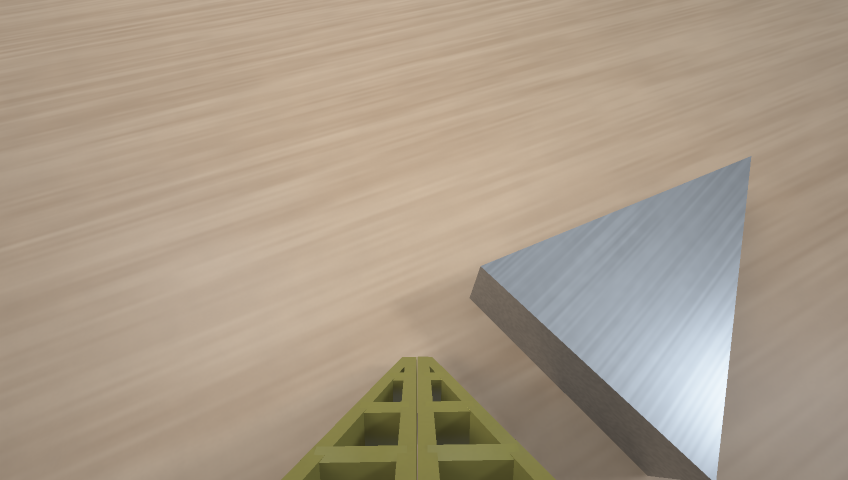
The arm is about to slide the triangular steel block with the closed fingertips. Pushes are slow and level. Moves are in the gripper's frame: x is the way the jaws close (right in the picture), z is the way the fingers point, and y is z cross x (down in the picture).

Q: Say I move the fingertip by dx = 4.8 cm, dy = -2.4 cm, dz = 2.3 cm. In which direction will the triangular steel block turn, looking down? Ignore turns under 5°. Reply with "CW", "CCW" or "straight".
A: CW

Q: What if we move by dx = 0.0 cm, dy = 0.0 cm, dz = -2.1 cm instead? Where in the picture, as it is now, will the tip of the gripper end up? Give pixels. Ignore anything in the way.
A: (417, 419)
